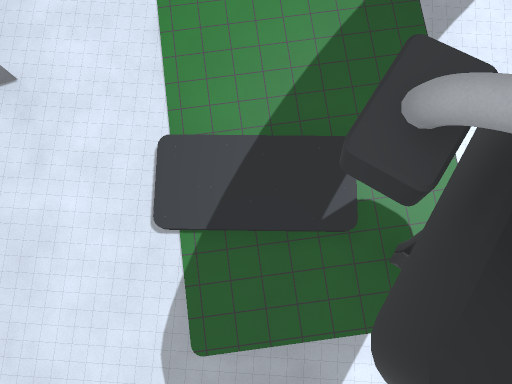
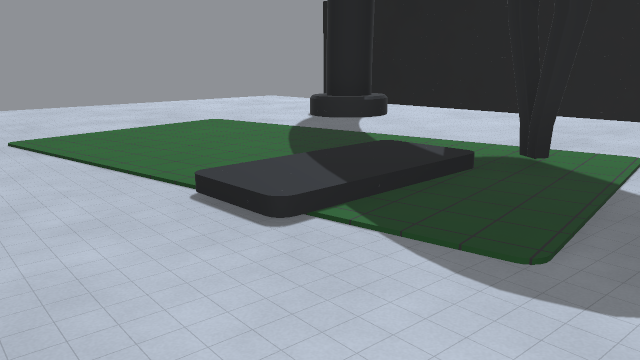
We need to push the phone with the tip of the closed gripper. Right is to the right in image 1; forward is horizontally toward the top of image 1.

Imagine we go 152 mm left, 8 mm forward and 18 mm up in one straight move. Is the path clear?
Yes
